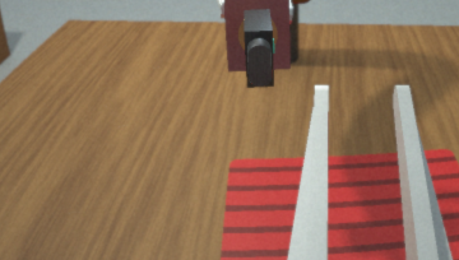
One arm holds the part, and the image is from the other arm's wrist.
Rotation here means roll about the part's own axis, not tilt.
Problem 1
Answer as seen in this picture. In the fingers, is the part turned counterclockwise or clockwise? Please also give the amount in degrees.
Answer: counterclockwise, 8 degrees
